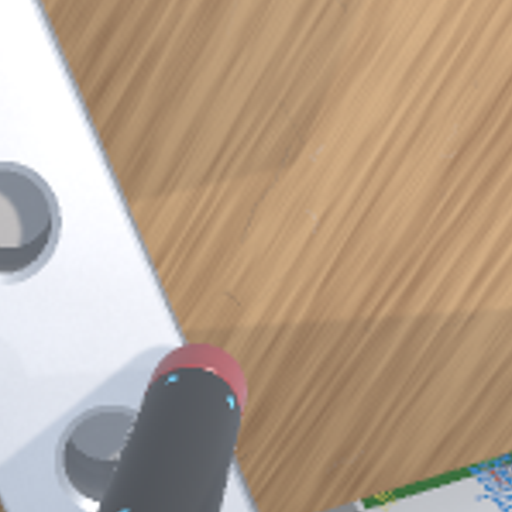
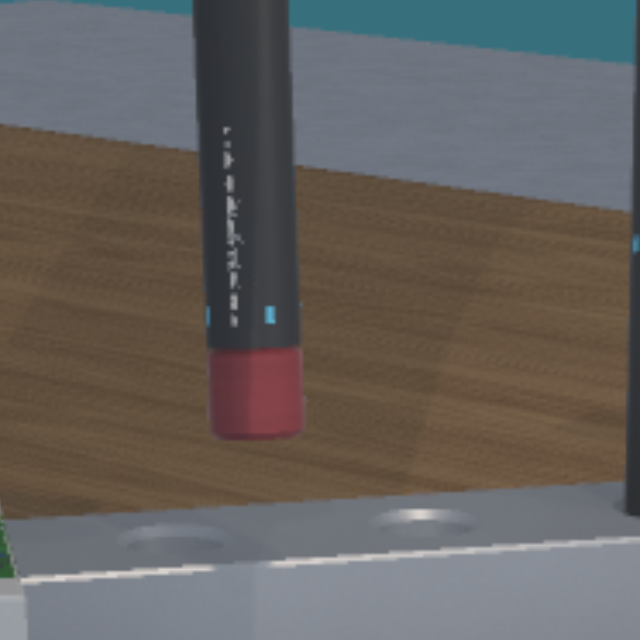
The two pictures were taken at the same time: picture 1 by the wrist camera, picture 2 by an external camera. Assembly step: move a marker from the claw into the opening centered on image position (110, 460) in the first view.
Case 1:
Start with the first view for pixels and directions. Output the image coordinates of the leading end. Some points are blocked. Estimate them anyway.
x=198, y=390
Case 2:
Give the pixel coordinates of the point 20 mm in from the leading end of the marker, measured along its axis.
x=184, y=434
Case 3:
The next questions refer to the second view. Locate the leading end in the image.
x=257, y=437
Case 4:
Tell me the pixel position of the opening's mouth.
x=174, y=538
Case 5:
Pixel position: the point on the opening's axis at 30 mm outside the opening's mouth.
x=172, y=335
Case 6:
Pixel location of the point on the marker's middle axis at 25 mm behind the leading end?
x=250, y=259
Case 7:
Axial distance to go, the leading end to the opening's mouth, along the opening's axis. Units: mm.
18.3 mm
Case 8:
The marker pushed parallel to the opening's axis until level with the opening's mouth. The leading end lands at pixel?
x=258, y=563
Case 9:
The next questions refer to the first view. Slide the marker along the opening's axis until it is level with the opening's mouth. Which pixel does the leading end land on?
x=190, y=362
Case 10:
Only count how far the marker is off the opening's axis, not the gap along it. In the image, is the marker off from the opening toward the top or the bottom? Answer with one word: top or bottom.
top
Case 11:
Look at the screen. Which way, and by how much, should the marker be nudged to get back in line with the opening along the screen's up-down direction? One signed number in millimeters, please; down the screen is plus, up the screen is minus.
+14.9 mm
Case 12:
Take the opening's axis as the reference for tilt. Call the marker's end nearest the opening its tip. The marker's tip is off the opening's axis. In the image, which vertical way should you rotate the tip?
Down
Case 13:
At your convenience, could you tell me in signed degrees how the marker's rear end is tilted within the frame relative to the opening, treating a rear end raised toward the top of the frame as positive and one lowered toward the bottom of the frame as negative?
-4°
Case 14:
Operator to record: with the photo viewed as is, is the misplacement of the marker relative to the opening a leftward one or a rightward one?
Rightward
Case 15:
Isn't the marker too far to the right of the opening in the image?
Yes
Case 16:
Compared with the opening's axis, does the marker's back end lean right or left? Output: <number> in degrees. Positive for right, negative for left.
-8
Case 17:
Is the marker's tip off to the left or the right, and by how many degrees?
The right, 8°
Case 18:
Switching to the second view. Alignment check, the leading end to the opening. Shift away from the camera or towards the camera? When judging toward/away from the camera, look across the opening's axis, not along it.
away
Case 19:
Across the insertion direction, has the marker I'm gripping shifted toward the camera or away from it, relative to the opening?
It has shifted toward the camera.
